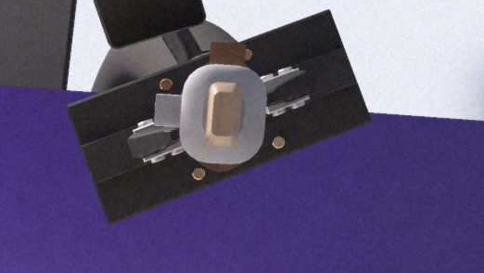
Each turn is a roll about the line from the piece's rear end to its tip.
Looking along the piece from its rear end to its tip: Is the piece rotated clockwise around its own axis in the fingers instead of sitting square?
no
